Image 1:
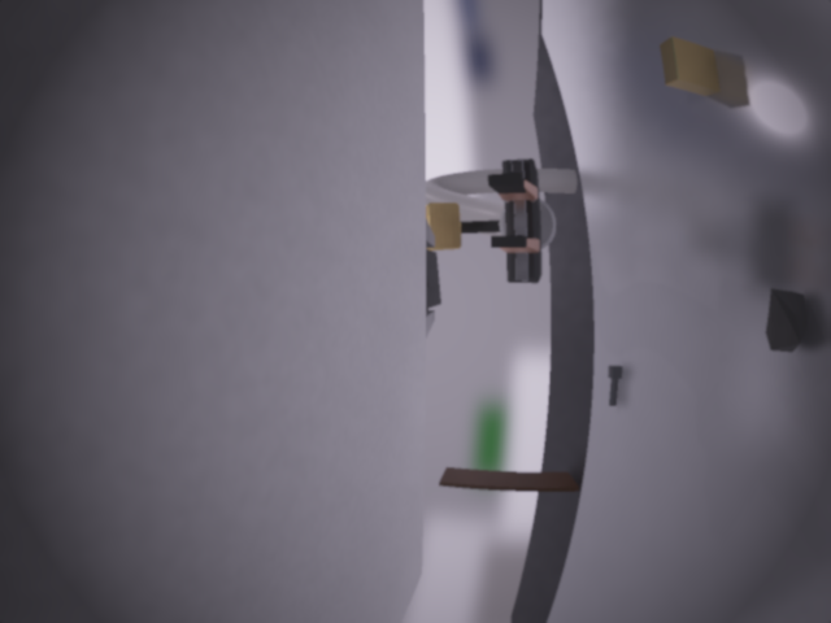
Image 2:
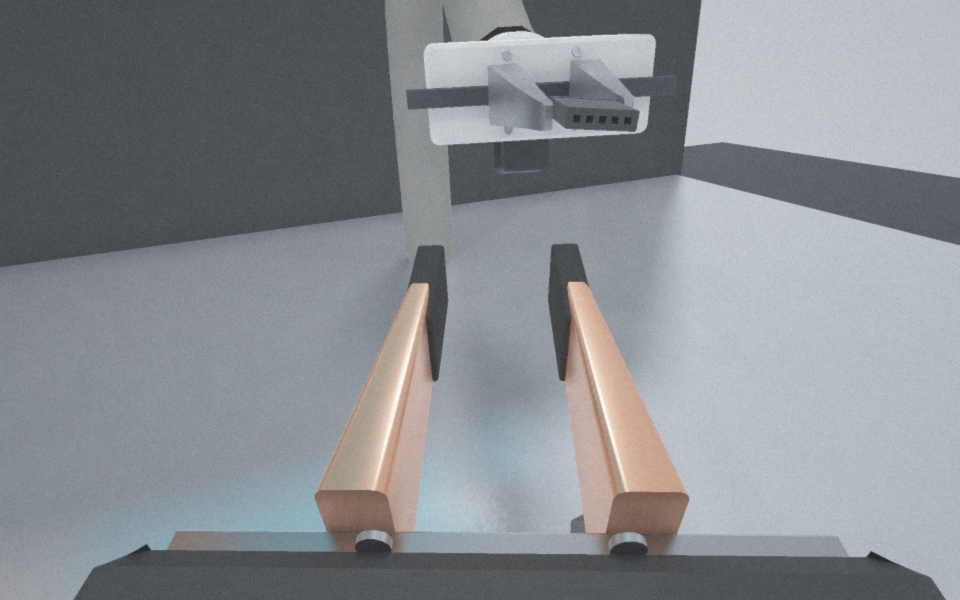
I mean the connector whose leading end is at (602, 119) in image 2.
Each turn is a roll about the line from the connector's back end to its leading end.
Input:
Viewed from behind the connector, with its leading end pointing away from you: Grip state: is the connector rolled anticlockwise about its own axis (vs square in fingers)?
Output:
yes
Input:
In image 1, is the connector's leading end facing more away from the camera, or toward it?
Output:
away
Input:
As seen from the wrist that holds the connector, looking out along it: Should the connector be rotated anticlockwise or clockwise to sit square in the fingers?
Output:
clockwise
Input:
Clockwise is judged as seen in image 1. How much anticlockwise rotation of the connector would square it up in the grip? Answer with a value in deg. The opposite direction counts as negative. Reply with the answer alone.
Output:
-6
